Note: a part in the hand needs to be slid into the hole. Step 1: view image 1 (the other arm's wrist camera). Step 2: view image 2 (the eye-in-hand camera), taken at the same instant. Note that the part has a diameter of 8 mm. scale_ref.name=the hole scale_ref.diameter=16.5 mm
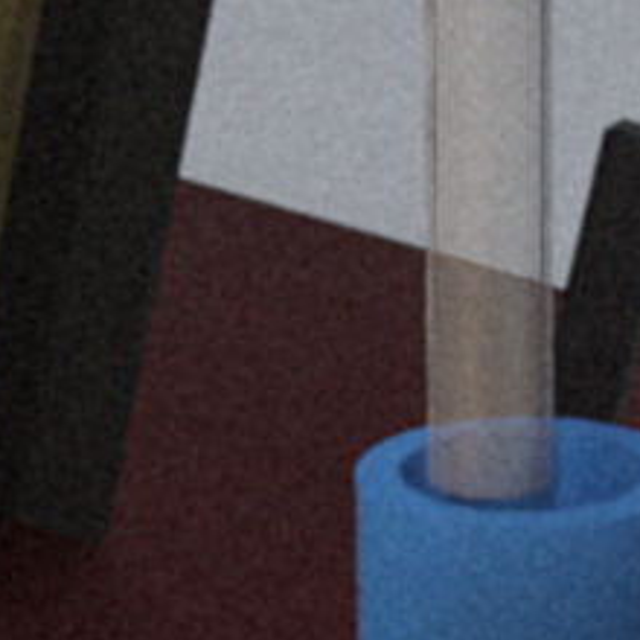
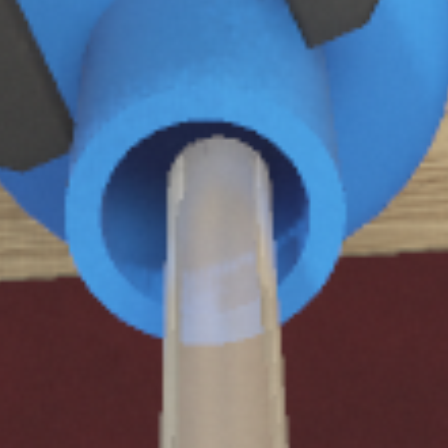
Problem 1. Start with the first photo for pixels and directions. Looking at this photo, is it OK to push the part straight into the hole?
Yes. It's lined up and straight, so slide it straight in.
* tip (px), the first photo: [490, 476]
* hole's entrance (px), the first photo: [523, 468]
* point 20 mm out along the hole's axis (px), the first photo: [523, 170]
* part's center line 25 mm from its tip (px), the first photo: [489, 95]
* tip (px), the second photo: [218, 184]
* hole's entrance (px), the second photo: [205, 217]
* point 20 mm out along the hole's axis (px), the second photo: [206, 330]
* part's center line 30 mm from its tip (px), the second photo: [222, 359]
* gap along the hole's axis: 0.2 mm
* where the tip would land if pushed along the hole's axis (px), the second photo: [218, 183]
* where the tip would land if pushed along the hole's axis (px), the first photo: [490, 479]
